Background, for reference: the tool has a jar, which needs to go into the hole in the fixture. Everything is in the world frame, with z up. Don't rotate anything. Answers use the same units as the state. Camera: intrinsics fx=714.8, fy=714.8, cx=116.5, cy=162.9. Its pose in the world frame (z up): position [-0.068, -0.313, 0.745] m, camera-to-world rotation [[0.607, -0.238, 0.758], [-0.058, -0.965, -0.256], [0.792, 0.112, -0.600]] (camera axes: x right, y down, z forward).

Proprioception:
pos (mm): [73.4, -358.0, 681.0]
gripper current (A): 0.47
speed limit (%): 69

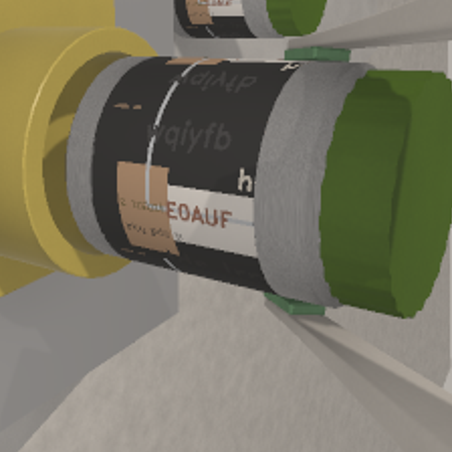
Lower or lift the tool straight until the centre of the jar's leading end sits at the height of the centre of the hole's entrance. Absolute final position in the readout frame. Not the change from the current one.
[73.4, -358.0, 677.2]
